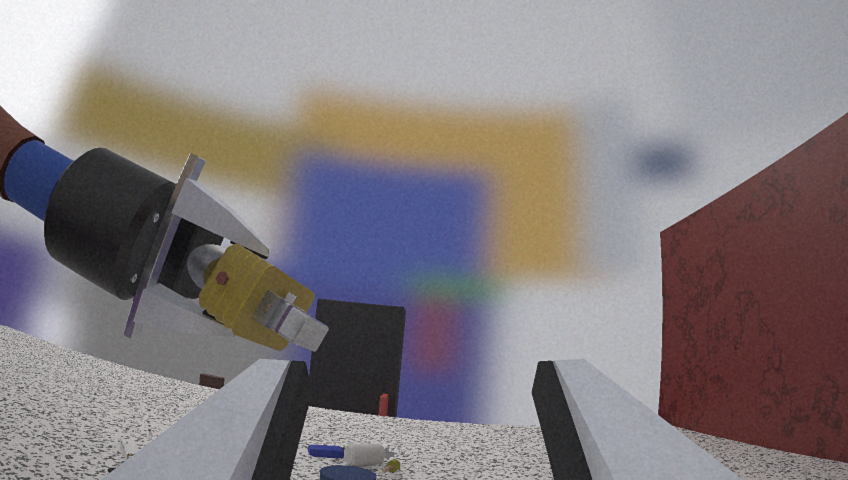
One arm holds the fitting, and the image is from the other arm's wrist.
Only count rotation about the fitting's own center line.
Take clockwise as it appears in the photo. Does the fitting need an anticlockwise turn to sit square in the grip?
yes
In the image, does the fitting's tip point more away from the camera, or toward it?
toward
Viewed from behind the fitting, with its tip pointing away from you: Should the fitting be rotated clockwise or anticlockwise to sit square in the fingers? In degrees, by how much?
13 deg clockwise
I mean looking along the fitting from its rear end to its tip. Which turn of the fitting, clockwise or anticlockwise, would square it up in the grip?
clockwise
